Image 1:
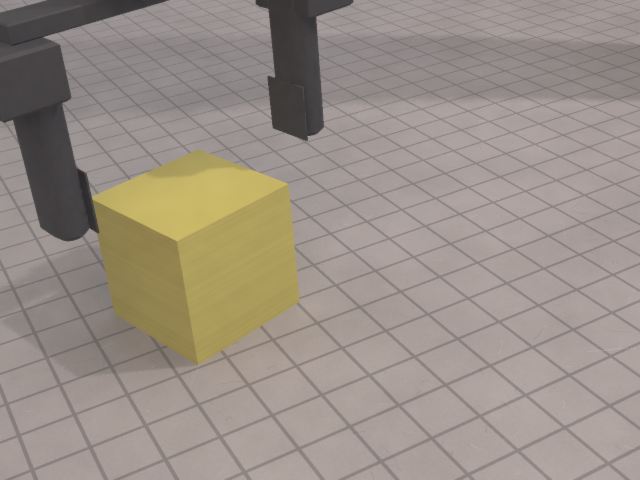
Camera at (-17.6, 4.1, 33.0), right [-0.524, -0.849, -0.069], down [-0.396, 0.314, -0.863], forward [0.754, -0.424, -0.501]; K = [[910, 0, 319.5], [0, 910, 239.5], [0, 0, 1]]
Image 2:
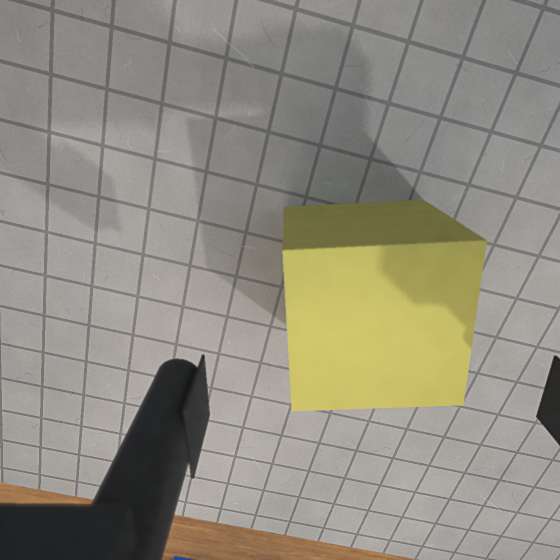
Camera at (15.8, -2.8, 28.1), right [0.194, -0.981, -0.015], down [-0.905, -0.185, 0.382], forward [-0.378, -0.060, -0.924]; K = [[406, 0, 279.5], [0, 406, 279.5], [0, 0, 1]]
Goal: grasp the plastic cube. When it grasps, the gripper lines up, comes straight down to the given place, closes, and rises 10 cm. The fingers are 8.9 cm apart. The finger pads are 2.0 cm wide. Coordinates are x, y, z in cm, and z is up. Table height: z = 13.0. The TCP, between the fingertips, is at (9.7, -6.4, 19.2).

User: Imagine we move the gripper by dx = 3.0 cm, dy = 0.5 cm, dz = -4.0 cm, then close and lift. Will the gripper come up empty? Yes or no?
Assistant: No

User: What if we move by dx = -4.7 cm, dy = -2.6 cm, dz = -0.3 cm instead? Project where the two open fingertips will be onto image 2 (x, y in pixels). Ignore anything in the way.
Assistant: (272, 511) and (551, 513)

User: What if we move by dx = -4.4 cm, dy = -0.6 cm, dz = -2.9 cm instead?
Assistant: (223, 433) and (461, 434)
